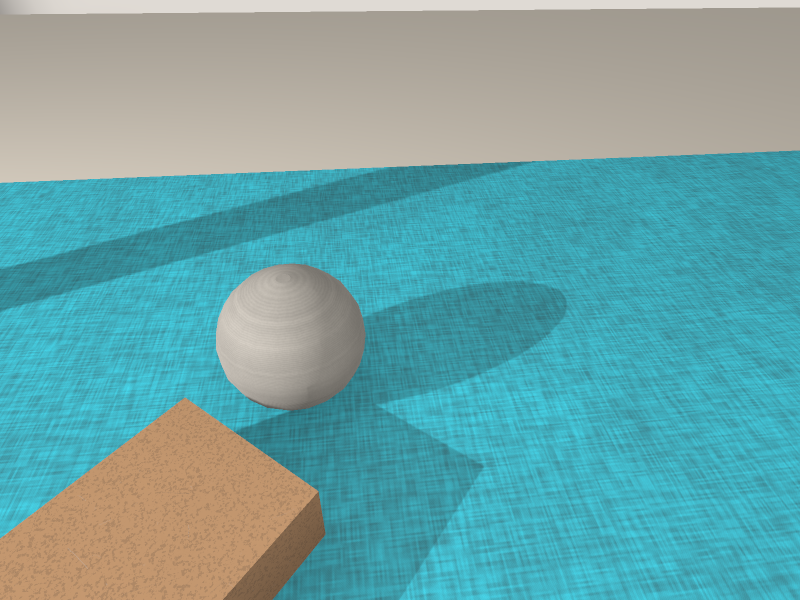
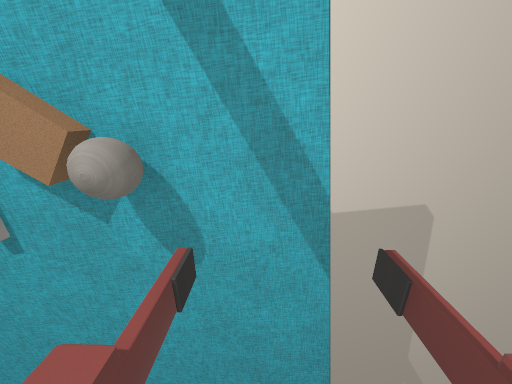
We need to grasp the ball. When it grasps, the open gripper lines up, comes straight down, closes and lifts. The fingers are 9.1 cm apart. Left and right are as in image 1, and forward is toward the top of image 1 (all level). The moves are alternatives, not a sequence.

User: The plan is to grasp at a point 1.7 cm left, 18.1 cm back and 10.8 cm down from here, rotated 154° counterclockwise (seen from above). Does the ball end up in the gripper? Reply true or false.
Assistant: true

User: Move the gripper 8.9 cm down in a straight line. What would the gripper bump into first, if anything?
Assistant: Nothing
